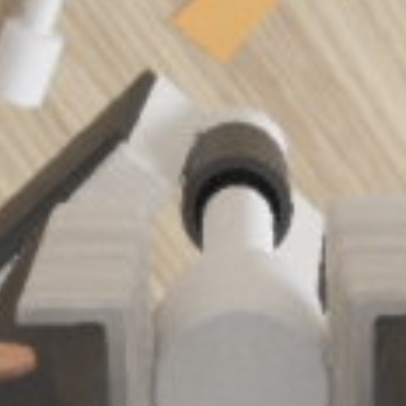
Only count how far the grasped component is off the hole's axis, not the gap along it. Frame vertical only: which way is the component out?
Toward the bottom
